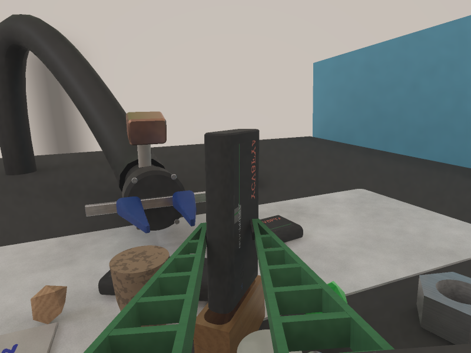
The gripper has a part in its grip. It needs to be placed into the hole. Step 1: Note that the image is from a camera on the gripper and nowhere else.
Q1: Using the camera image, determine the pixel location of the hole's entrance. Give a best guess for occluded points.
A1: (231, 296)

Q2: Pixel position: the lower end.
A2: (235, 289)

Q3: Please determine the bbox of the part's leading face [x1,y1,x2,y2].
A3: [210, 270, 255, 313]

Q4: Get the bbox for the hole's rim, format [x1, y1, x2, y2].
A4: [204, 274, 255, 324]

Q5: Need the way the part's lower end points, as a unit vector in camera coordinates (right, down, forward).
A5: [0.00, 0.98, 0.20]

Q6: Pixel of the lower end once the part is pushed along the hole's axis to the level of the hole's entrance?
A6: (235, 300)

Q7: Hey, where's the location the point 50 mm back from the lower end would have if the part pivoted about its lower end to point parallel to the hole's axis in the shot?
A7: (230, 197)

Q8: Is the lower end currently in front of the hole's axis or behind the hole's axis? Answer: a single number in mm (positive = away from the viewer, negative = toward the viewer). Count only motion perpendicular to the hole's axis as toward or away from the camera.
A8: -3.5

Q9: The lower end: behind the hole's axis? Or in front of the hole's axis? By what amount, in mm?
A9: in front, 3.5 mm

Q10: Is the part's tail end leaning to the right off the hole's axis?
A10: yes

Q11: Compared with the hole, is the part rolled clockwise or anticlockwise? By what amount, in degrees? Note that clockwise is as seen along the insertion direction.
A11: 0°

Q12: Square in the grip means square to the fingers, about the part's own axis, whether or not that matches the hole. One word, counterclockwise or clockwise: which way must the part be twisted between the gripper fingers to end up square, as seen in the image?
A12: counterclockwise

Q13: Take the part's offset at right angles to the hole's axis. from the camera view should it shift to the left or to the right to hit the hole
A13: to the left

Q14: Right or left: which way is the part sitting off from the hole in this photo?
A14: right

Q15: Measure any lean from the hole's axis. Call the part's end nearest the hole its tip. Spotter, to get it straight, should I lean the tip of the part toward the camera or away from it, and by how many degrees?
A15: Away from the camera, 2°

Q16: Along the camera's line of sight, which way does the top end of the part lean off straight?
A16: Away from the camera
